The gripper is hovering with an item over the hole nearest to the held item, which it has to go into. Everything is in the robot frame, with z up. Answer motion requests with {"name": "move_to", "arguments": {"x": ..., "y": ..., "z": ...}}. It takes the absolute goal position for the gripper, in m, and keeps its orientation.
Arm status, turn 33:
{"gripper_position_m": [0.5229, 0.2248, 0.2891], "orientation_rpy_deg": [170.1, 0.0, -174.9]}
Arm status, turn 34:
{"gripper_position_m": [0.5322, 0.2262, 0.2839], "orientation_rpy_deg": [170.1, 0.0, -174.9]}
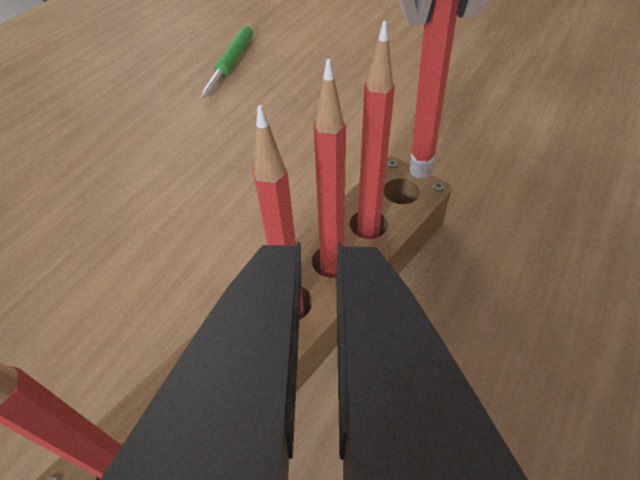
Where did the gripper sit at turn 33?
[0.5229, 0.2248, 0.2891]
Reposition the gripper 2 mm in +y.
{"name": "move_to", "arguments": {"x": 0.5322, "y": 0.2282, "z": 0.2839}}
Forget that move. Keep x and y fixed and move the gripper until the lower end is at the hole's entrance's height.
{"name": "move_to", "arguments": {"x": 0.5322, "y": 0.2262, "z": 0.2729}}
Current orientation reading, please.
[170.1, 0.0, -174.9]
